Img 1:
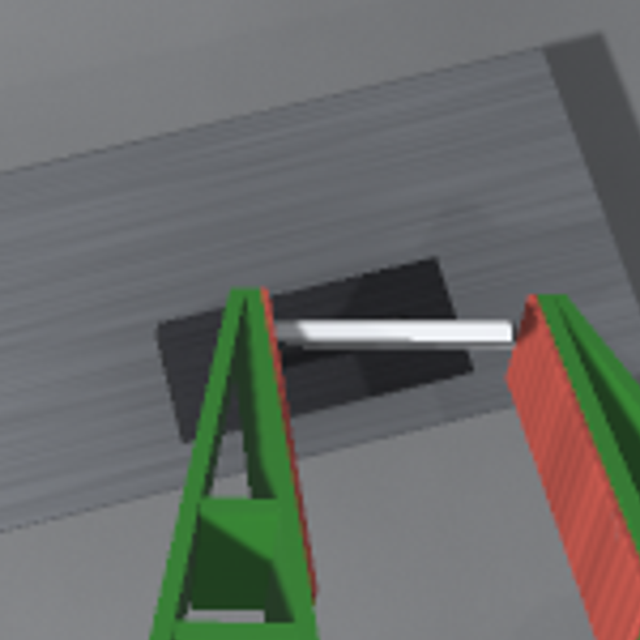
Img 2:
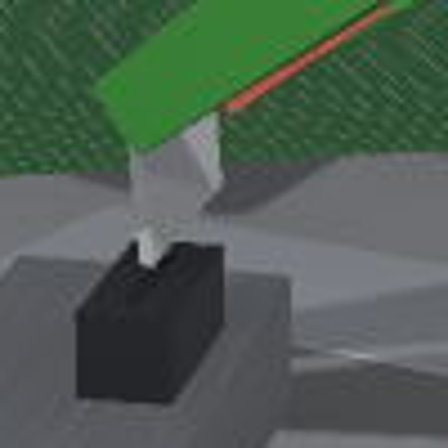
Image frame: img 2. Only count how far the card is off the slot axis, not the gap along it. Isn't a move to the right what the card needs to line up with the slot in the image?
No
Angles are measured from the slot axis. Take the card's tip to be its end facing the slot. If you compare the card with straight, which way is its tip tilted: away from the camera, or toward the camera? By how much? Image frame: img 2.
Away from the camera, 16.7 degrees
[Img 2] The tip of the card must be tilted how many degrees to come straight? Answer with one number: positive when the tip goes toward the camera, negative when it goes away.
+16.7°
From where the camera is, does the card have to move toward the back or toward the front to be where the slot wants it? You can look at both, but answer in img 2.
front
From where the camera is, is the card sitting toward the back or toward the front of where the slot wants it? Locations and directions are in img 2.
back
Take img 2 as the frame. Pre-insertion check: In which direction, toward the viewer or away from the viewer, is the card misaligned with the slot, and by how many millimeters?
Away from the viewer, 10.2 mm
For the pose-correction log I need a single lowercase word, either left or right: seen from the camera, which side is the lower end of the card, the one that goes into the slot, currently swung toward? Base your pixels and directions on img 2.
right
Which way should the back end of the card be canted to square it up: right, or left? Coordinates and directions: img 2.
It should be canted right.
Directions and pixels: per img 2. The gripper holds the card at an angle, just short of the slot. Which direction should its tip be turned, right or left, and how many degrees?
Left, 4.0 degrees
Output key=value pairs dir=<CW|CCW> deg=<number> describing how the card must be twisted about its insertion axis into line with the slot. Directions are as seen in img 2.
dir=CCW deg=14.2
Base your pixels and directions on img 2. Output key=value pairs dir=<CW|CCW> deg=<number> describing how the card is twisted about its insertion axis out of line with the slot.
dir=CW deg=14.2
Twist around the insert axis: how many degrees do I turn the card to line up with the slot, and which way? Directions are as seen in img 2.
14.2°, counterclockwise
